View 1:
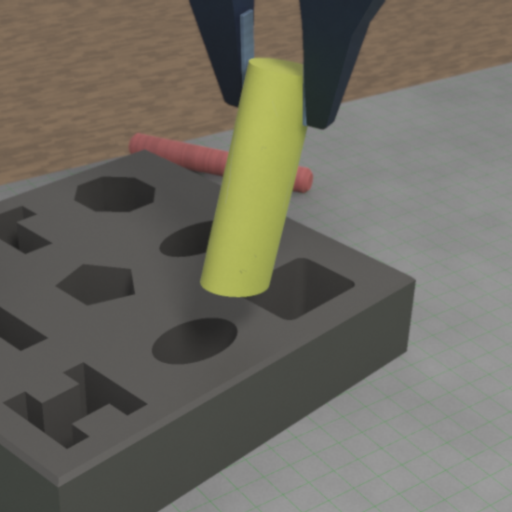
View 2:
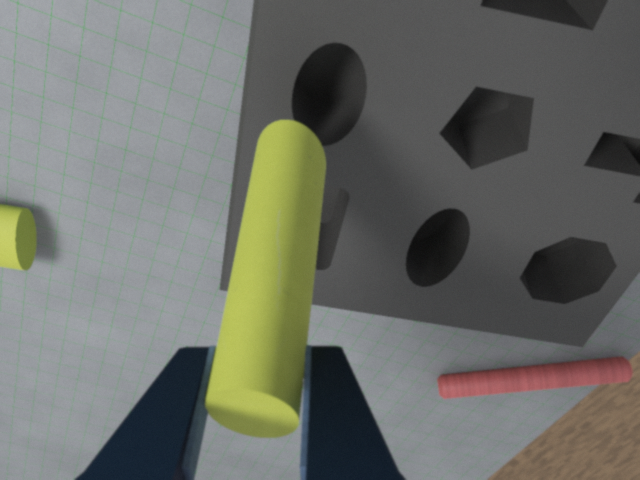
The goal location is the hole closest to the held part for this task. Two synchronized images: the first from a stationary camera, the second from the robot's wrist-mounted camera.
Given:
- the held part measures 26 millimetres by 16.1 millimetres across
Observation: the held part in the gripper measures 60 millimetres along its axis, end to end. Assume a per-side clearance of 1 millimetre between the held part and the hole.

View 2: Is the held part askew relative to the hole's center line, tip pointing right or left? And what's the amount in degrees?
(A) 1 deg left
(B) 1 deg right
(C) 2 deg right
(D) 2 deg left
C
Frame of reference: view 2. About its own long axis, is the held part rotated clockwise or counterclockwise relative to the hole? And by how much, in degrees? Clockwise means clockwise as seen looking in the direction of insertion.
counterclockwise, 13 deg
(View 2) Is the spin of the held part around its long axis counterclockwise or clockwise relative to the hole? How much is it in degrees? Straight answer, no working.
counterclockwise, 13 deg
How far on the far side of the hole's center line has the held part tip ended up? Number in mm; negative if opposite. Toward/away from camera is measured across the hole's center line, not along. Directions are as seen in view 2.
7.7
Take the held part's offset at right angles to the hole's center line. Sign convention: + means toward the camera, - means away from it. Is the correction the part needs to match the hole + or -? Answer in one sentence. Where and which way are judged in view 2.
The correction is +.
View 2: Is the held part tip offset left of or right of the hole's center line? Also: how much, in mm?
left, 7.6 mm
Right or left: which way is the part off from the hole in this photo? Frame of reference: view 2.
It's off to the left.
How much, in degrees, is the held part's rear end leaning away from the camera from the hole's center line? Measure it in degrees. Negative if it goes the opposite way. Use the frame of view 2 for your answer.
16
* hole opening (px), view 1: (195, 340)
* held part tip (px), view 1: (235, 282)
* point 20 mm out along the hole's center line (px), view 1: (195, 279)
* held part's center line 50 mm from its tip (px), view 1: (276, 103)
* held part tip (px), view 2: (291, 161)
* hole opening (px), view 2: (328, 97)
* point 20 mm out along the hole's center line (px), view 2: (326, 138)
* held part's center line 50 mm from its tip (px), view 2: (260, 364)
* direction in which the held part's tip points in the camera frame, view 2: [0.08, -0.82, 0.57]
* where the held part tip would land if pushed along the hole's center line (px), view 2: (296, 122)
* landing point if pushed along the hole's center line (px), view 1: (234, 338)
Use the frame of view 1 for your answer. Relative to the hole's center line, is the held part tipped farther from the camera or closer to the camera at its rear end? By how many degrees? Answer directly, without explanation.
farther, 11 deg
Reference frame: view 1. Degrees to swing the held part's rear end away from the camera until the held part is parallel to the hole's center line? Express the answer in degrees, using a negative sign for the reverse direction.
-11
